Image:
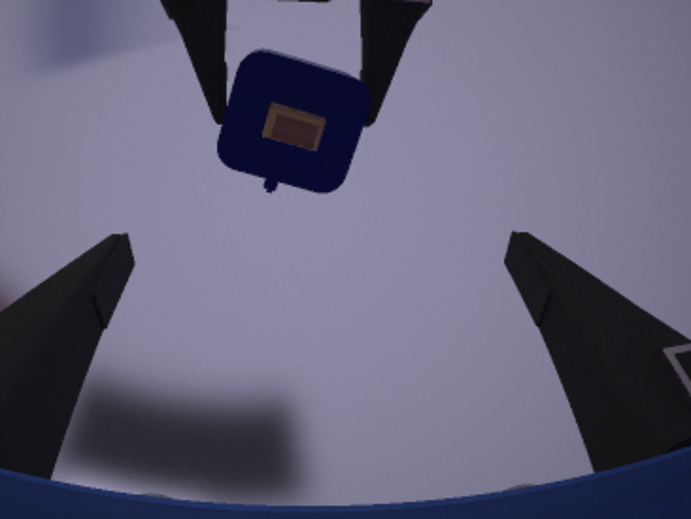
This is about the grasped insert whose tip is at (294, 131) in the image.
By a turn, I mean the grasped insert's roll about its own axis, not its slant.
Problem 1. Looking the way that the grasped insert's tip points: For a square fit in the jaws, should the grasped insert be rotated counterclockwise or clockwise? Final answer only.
clockwise
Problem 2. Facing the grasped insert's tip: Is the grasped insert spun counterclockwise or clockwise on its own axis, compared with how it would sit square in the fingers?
clockwise
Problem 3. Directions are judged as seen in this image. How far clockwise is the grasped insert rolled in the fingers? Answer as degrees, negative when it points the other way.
15
